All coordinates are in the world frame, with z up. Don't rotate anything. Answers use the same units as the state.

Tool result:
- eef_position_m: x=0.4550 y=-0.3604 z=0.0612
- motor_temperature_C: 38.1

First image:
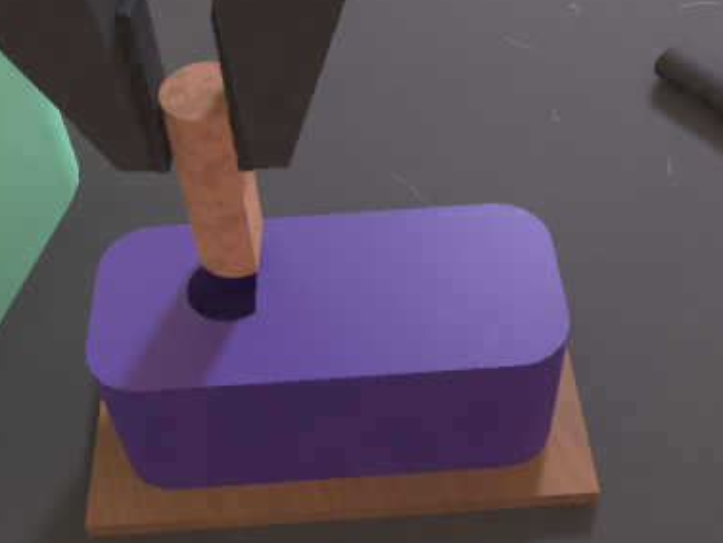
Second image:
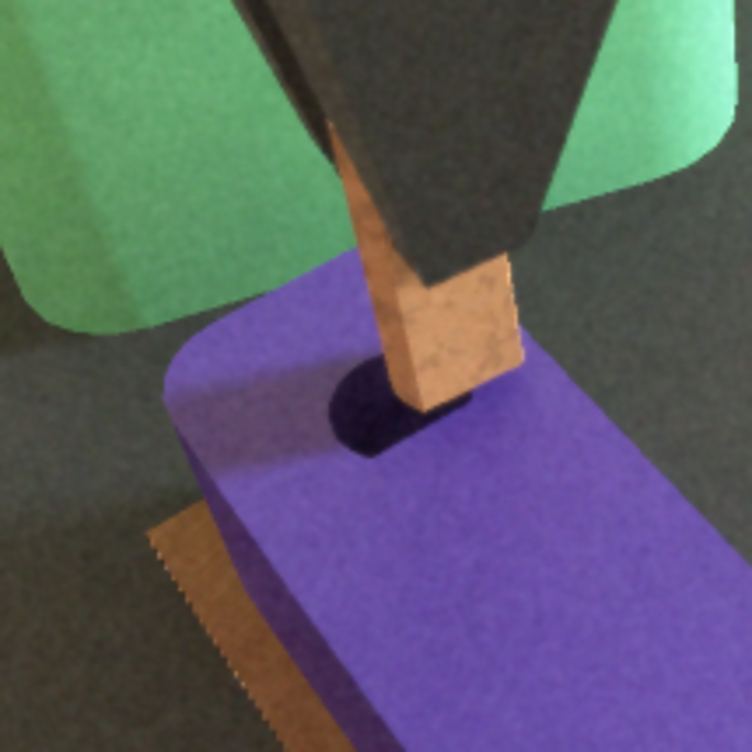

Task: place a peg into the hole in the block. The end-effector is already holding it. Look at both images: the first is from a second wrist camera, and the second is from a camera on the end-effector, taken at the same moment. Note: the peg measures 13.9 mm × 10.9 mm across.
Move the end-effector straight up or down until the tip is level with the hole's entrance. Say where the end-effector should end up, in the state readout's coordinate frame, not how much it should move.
x=0.4550 y=-0.3604 z=0.0583
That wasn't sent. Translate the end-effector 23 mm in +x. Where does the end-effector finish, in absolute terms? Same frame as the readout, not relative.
x=0.4780 y=-0.3604 z=0.0612
